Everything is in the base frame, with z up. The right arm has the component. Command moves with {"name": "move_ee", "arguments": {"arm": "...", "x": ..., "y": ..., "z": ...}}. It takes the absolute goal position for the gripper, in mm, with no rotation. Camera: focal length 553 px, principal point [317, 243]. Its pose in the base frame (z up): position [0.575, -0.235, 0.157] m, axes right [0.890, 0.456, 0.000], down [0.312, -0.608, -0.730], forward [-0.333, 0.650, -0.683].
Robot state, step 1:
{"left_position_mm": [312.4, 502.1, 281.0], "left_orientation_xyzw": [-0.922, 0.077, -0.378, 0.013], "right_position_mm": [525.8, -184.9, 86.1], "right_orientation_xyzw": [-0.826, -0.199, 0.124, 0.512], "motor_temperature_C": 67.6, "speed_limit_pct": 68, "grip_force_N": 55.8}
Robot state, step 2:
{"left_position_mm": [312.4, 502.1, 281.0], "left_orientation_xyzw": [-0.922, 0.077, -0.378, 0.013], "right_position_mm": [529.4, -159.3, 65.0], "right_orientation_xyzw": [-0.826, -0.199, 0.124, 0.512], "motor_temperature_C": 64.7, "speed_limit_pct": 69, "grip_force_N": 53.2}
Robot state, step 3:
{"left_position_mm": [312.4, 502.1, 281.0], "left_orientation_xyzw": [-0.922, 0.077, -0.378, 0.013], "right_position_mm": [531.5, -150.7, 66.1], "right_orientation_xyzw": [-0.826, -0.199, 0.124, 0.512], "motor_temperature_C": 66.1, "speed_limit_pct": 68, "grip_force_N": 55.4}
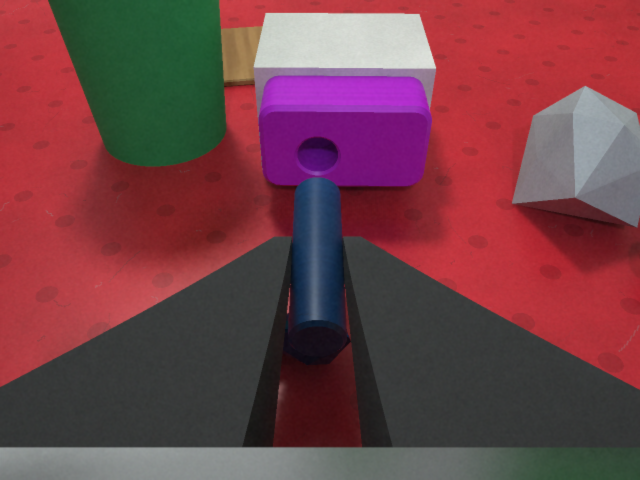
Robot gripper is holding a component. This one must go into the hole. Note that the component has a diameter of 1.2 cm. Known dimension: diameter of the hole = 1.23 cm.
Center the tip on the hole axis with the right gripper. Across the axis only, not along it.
{"name": "move_ee", "arguments": {"arm": "right", "x": 531.2, "y": -150.8, "z": 61.4}}
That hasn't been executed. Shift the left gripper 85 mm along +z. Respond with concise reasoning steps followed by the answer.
Now at [312.4, 502.1, 281.0]
Move by [0.0, 0.0, 85.0]
x: 312.4 + 0.0 = 312.4
y: 502.1 + 0.0 = 502.1
z: 281.0 + 85.0 = 366.0
So: {"name": "move_ee", "arguments": {"arm": "left", "x": 312.4, "y": 502.1, "z": 366.0}}
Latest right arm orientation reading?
[-0.826, -0.199, 0.124, 0.512]
